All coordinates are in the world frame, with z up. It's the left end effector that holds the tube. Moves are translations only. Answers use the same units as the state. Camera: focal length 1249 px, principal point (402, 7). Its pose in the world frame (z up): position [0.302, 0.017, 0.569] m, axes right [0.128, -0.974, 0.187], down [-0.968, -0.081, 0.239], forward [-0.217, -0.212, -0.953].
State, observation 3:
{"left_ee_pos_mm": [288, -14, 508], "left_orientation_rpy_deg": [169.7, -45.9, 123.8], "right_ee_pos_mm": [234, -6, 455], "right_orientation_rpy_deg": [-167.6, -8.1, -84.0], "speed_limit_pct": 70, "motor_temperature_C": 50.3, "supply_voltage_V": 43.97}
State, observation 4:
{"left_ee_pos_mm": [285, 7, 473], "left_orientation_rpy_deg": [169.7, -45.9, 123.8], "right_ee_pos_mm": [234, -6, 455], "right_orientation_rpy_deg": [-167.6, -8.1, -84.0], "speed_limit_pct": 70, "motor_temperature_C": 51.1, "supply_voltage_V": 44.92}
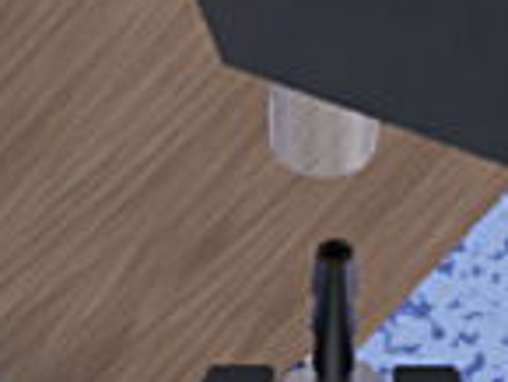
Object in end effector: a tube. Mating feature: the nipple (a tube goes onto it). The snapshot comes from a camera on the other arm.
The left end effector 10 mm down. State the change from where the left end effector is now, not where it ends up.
[0, 0, -10]
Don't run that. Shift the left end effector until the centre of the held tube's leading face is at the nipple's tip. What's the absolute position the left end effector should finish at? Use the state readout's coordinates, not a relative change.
[274, 4, 470]
